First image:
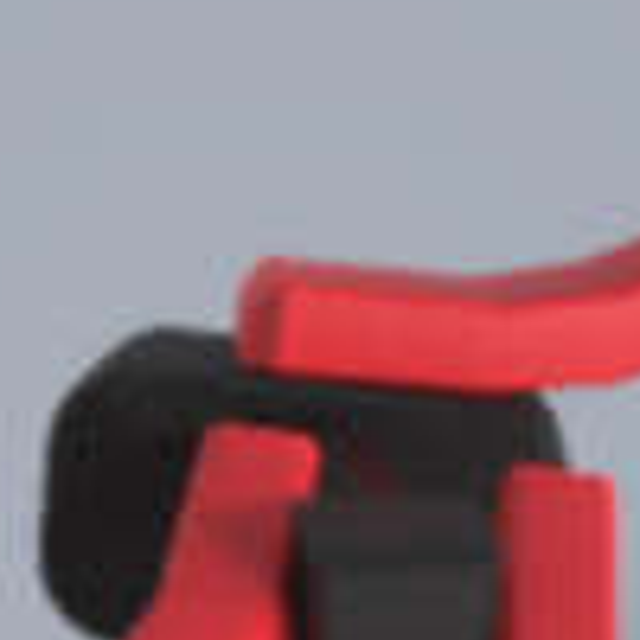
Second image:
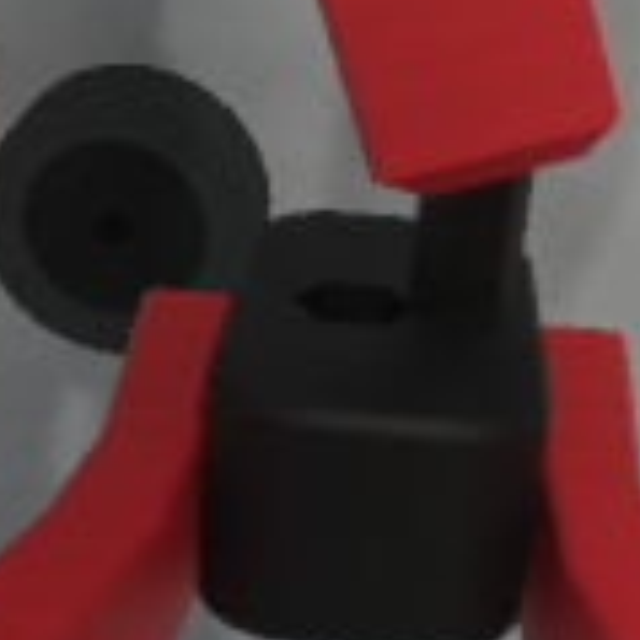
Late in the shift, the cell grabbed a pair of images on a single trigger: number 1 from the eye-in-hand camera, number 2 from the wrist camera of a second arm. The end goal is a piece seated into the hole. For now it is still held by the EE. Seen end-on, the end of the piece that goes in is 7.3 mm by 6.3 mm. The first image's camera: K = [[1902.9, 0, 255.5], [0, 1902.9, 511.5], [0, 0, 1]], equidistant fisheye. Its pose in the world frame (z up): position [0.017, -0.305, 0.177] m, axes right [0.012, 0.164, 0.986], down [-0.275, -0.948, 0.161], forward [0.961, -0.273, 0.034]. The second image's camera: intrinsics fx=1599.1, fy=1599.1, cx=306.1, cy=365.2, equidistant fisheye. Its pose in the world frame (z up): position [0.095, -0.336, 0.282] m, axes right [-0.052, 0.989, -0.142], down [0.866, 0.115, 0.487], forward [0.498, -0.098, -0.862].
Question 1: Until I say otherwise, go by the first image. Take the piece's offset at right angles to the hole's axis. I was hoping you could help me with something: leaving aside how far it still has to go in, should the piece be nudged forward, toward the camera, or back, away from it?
back
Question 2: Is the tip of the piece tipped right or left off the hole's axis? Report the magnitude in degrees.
10 deg left
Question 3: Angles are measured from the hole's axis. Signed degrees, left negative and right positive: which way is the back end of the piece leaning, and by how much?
+10°
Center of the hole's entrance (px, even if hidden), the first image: (313, 566)
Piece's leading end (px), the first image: (335, 472)
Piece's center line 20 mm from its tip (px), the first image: (370, 557)
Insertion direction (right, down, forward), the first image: [0.11, -0.26, 0.96]
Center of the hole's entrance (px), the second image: (353, 303)
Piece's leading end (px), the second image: (461, 307)
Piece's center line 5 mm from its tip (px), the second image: (469, 243)
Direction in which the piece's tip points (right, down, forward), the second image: [-0.05, 0.83, 0.56]
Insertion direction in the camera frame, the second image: [-0.07, 0.91, 0.41]
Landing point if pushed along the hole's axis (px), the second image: (460, 317)
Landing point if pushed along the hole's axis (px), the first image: (336, 469)
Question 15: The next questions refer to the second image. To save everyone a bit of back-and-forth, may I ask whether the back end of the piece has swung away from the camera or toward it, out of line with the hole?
Toward
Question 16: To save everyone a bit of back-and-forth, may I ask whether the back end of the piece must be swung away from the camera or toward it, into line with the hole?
Away
